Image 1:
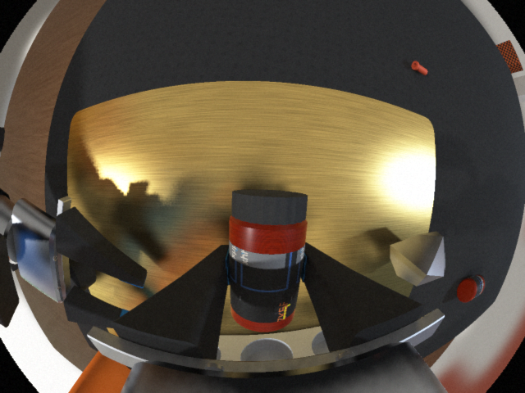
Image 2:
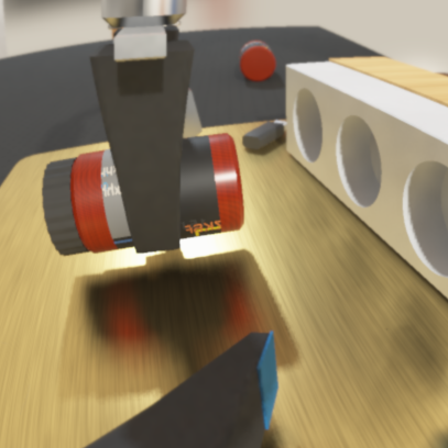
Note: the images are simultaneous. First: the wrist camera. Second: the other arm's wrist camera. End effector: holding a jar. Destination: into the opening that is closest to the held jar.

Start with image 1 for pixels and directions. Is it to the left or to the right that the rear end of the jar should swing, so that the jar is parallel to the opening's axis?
Left

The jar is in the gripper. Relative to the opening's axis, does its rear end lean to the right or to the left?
Right
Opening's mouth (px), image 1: (266, 356)
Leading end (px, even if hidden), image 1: (262, 311)
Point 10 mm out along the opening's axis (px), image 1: (265, 350)
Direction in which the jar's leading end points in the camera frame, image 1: [-0.05, 0.99, 0.11]
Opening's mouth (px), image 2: (357, 161)
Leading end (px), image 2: (236, 181)
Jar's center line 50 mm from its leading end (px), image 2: (120, 198)
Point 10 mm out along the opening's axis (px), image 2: (337, 164)
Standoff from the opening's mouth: 56.9 mm
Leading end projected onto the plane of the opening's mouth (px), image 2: (356, 160)
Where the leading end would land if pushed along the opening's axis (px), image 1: (267, 356)
